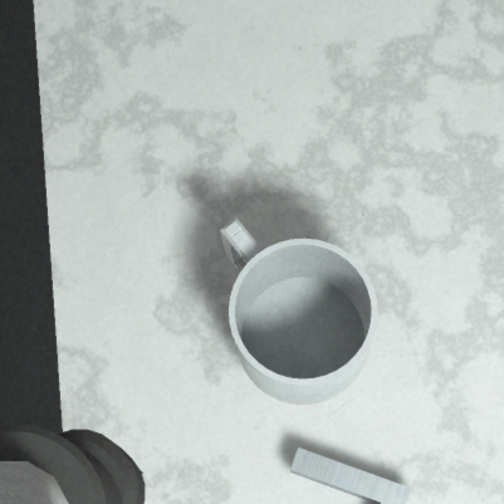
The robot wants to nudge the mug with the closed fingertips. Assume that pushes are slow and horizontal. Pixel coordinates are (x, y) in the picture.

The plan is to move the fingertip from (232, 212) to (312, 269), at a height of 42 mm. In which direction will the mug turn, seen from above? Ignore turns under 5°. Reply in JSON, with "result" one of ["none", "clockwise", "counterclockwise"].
{"result": "clockwise"}
